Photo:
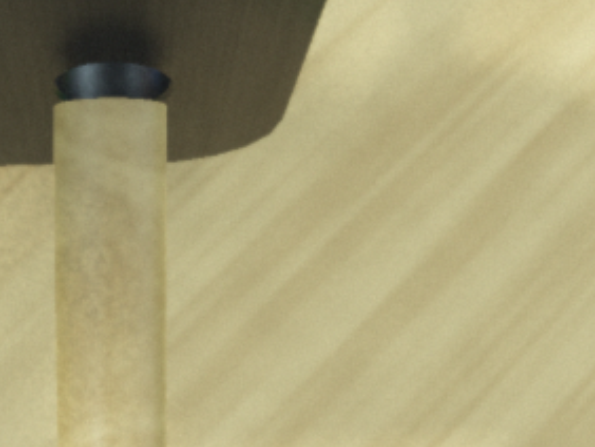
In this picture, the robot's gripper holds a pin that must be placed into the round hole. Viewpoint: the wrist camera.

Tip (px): (110, 106)
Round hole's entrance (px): (112, 87)
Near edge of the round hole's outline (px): (113, 64)
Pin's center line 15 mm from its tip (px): (110, 266)
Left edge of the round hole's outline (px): (56, 88)
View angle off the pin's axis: 82 degrees
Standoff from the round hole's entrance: 3 mm
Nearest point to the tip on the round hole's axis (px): (112, 113)
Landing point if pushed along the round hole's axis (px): (110, 79)

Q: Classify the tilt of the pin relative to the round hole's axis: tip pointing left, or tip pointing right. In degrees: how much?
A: 0 degrees

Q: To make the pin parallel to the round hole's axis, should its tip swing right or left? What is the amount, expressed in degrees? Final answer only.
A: 0 degrees

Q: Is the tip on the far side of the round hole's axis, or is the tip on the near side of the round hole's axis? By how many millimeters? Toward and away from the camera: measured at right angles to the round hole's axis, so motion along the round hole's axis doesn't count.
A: 2 mm to the near side

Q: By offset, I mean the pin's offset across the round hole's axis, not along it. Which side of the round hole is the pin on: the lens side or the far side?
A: the lens side

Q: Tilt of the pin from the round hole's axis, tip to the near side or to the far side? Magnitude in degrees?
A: 15 degrees to the near side

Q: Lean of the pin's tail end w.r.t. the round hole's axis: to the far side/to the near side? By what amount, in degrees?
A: 15 degrees to the far side
